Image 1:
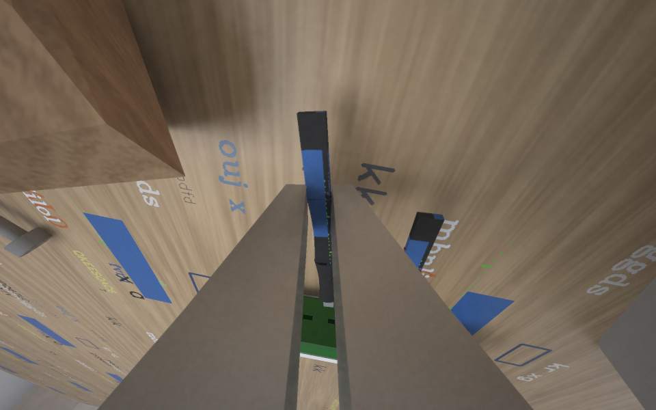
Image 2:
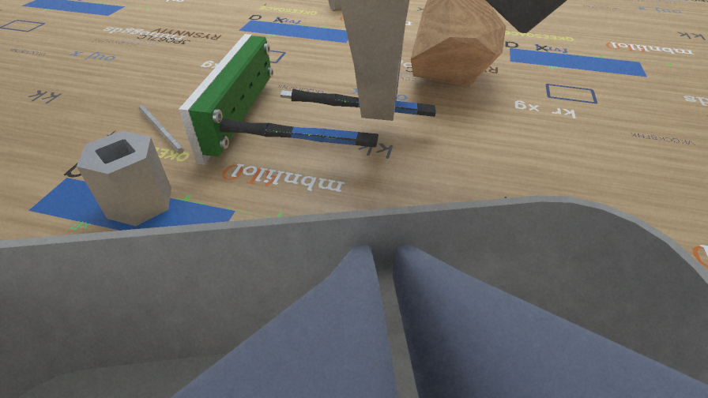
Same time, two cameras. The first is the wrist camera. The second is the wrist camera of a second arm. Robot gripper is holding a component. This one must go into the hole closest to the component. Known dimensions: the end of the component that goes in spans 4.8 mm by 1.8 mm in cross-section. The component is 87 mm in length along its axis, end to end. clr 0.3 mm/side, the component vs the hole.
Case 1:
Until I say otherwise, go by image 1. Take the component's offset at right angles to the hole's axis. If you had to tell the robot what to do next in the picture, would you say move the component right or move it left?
I'd say move it right.
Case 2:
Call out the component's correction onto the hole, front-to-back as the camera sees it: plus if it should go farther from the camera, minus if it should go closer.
+3.2 mm
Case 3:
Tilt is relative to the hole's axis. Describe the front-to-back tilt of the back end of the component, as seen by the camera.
Leaning away from the camera
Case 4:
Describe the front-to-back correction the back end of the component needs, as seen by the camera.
Leaning toward the camera
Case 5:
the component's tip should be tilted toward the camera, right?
no
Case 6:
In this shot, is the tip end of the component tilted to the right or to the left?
It's tilted to the right.
